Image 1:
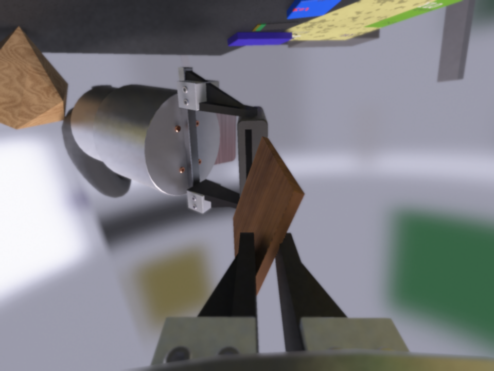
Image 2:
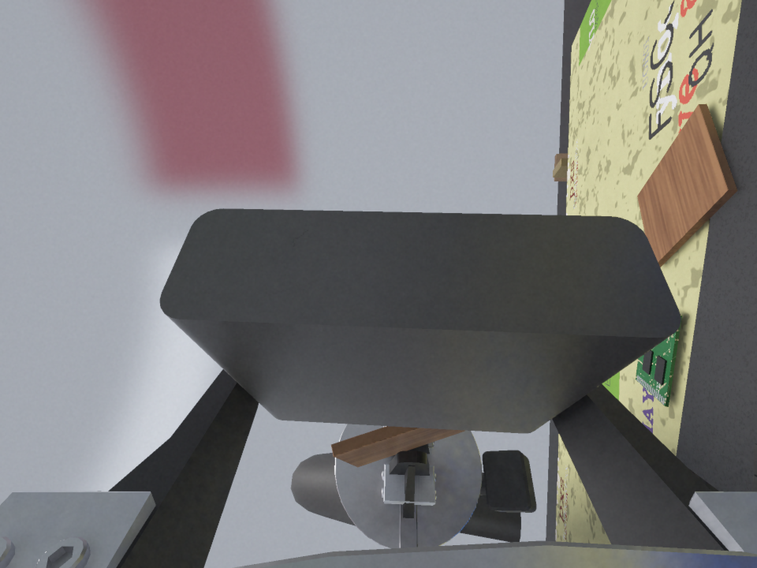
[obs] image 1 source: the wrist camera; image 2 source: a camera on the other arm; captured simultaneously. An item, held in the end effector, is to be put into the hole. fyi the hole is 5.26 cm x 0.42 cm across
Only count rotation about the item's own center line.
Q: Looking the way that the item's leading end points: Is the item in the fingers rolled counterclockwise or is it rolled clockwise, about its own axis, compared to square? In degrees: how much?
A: Clockwise, 19°
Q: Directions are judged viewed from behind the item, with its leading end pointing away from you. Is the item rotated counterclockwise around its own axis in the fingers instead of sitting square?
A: No
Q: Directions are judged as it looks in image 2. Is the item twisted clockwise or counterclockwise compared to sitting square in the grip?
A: Counterclockwise
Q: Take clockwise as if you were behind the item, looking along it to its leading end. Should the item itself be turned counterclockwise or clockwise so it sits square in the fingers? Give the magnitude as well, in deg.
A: Counterclockwise, 19°
